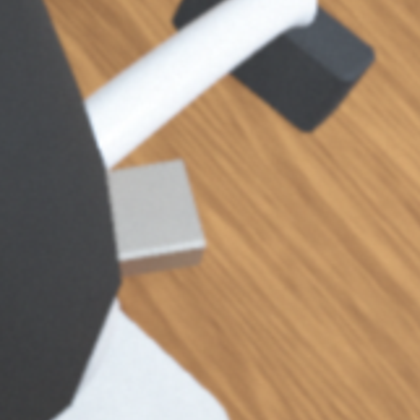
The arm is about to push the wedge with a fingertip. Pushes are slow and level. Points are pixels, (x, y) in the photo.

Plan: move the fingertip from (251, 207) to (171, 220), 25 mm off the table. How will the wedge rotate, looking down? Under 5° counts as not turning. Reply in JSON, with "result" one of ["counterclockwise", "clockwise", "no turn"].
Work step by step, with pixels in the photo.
In the photo, it goes mostly left.
The center of mass is at (138, 229). Projected to the push's height, it's at (137, 224).
The push's line passes through the center of mass.
Pushing left, through the center of mass, slides it with almost no turn.
Answer: {"result": "no turn"}
